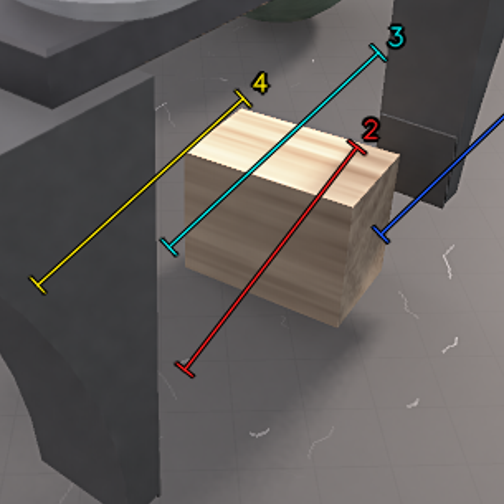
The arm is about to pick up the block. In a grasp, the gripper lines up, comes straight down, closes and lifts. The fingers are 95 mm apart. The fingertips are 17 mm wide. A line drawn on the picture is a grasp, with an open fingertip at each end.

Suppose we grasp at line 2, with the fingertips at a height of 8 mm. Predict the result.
It's held firmly, and lifts cleanly.
